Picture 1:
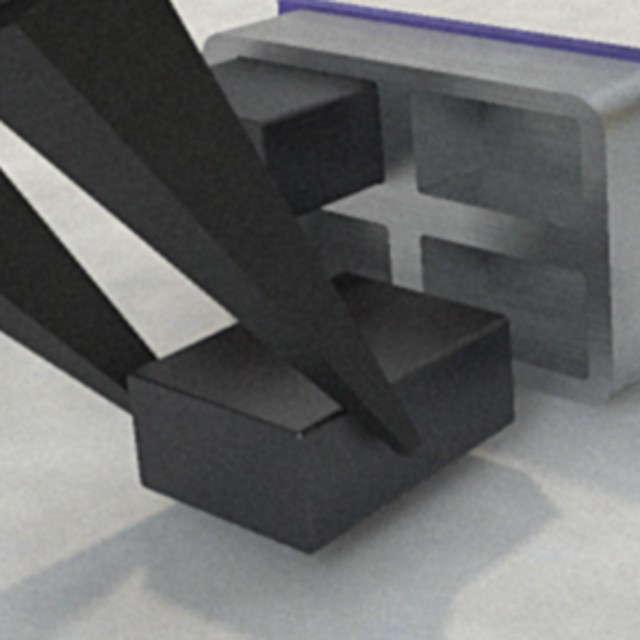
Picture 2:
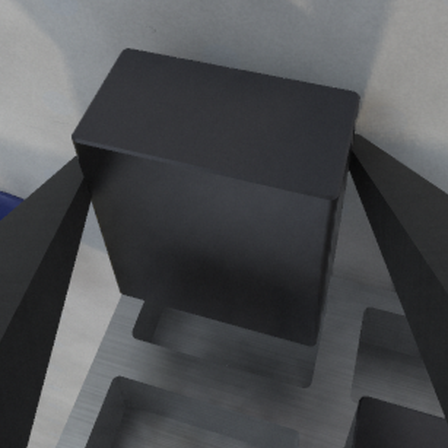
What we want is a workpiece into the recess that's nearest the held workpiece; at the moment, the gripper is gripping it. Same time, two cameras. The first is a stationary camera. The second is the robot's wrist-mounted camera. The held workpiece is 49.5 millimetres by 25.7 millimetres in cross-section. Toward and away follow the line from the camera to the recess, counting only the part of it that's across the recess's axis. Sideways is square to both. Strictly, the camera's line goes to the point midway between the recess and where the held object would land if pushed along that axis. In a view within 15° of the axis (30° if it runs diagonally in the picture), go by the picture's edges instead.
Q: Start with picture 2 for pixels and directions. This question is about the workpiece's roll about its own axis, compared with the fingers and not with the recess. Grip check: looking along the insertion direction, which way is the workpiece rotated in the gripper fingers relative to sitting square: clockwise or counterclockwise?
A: Clockwise

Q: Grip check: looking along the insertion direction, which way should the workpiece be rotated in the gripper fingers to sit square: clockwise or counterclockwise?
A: Counterclockwise
